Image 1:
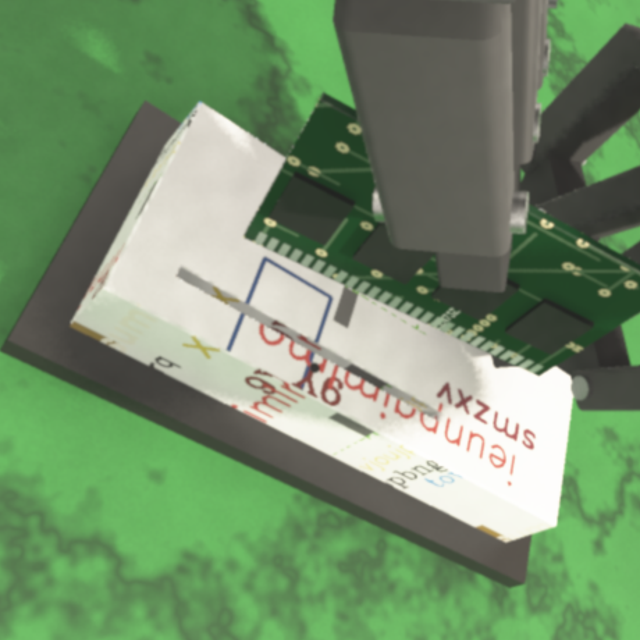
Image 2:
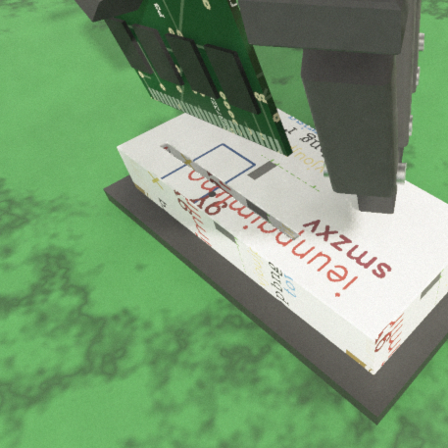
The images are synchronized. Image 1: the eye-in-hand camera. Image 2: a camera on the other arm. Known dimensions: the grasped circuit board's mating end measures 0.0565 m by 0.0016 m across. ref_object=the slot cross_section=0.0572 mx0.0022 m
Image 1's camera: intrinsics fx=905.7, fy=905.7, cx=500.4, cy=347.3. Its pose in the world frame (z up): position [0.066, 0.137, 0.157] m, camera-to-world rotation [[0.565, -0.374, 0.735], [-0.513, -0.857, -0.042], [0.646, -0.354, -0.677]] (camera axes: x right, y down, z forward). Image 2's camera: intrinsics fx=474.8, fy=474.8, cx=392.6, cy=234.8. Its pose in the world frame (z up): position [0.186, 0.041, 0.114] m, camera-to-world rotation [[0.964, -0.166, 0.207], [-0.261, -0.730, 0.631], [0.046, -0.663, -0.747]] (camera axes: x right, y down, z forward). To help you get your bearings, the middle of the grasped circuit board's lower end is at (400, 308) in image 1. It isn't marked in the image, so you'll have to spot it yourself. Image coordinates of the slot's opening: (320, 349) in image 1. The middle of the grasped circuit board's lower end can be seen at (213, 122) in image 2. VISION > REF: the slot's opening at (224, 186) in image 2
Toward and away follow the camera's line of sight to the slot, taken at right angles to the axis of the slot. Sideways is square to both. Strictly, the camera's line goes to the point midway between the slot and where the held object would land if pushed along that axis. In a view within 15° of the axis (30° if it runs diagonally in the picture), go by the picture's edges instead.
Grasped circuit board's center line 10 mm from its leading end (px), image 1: (425, 283)
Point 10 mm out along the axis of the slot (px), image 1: (348, 329)
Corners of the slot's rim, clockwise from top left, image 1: (182, 266), (440, 411), (438, 420), (178, 276)
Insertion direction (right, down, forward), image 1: [-0.65, 0.35, 0.68]
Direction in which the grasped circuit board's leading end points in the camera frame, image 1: [-0.48, 0.36, 0.80]
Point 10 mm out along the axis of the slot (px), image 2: (216, 158)
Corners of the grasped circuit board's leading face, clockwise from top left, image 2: (153, 99), (158, 96), (291, 152), (285, 156)
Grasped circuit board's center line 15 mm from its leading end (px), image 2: (184, 64)
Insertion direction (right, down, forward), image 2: [-0.05, 0.66, 0.75]
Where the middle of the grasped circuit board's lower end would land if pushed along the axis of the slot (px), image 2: (232, 190)
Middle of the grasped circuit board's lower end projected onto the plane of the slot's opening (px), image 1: (332, 353)
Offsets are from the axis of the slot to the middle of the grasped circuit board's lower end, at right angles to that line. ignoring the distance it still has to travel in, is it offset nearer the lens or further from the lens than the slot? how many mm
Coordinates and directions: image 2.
nearer the lens, 2.1 mm
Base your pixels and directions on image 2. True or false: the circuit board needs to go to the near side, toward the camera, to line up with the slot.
False
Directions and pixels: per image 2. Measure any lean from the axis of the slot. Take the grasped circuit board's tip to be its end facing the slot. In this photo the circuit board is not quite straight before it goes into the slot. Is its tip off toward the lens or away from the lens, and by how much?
Toward the lens, 7°
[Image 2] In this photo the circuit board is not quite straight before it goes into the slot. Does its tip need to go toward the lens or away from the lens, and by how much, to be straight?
Away from the lens, 7°
